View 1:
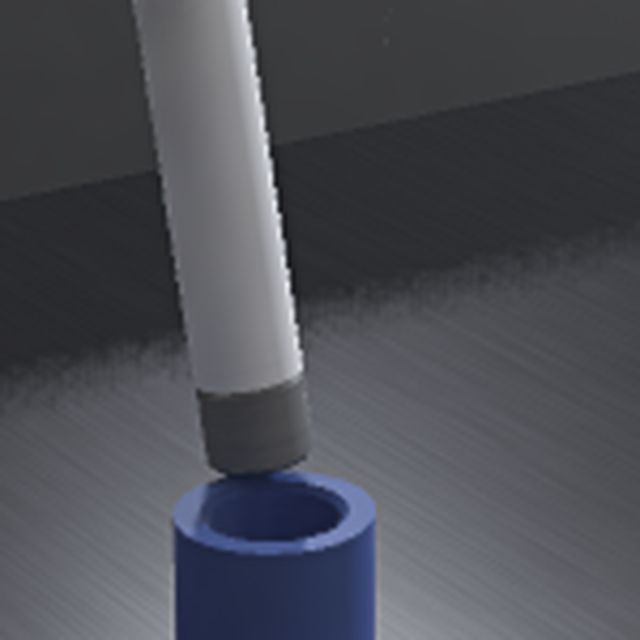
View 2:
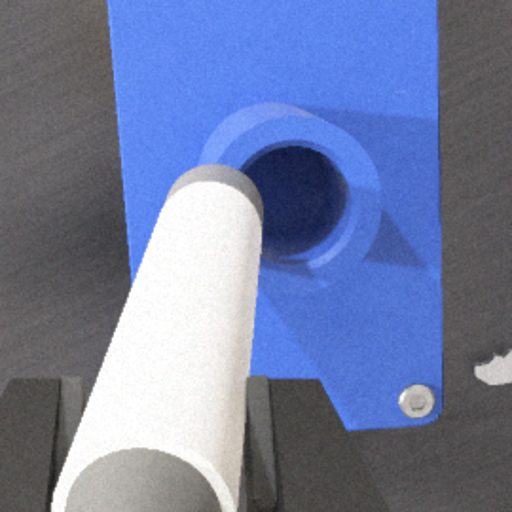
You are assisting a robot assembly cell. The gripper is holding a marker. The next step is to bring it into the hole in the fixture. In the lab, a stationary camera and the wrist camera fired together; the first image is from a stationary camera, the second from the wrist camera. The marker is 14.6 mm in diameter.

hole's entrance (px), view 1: (274, 511)
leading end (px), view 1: (261, 460)
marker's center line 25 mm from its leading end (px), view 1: (233, 280)
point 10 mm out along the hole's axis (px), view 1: (273, 439)
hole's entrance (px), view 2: (293, 207)
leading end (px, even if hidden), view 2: (214, 211)
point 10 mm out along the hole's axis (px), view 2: (300, 216)
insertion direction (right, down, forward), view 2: [0.00, -0.28, 0.96]
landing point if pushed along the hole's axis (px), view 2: (213, 209)
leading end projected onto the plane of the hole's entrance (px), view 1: (262, 475)
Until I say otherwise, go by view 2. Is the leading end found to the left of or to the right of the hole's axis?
left
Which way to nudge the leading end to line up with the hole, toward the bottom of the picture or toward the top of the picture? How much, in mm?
up, 0.4 mm
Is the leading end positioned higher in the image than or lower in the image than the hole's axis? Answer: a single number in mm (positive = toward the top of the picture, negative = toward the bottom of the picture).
-0.4
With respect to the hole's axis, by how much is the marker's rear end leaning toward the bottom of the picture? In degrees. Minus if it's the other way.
7.5
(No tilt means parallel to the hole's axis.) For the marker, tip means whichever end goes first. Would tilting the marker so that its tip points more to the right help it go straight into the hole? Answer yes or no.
no
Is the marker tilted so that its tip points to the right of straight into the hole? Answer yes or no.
yes
